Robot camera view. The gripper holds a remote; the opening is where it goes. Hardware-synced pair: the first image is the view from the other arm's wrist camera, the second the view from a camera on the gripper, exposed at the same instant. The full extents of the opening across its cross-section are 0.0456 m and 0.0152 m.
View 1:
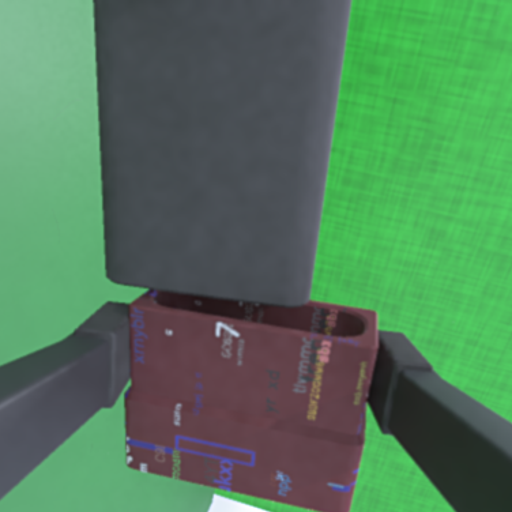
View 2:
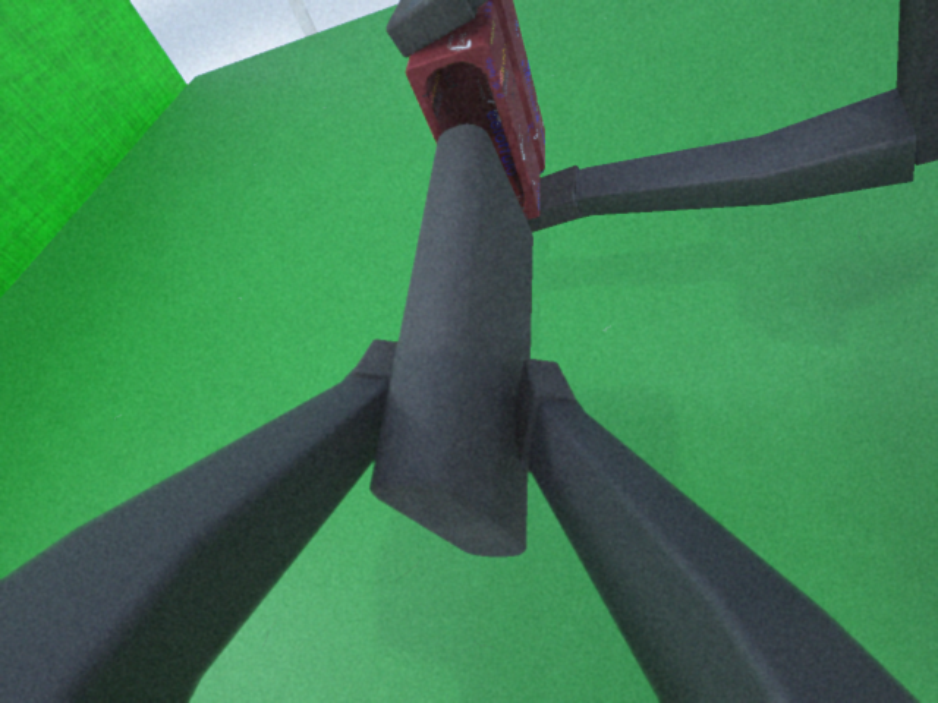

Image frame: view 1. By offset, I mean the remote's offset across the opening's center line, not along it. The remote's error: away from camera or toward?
Away from the camera.
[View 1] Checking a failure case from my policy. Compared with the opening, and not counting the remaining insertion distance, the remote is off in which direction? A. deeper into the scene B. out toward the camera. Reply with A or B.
A
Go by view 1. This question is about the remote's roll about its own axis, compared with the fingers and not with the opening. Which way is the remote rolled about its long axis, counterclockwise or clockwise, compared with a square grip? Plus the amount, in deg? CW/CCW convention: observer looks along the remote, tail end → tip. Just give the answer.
Counterclockwise, 30 degrees
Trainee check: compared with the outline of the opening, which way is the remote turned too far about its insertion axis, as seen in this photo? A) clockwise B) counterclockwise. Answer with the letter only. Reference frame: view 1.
B
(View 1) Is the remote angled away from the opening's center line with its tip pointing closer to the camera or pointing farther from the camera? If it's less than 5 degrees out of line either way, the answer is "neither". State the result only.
neither
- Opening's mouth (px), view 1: [258, 307]
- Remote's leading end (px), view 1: [208, 286]
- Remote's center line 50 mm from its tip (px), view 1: [221, 17]
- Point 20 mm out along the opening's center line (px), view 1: [267, 213]
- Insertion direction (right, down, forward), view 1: [-0.10, 0.91, 0.41]
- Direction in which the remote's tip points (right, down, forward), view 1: [-0.10, 0.91, 0.41]
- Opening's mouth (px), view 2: [480, 152]
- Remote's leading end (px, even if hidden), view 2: [489, 194]
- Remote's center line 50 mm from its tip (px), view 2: [474, 343]
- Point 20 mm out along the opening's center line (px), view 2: [474, 204]
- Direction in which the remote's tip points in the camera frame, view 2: [0.08, -0.83, 0.55]
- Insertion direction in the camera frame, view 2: [0.08, -0.83, 0.55]
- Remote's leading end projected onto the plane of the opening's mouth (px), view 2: [489, 189]
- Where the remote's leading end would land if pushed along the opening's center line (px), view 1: [208, 297]
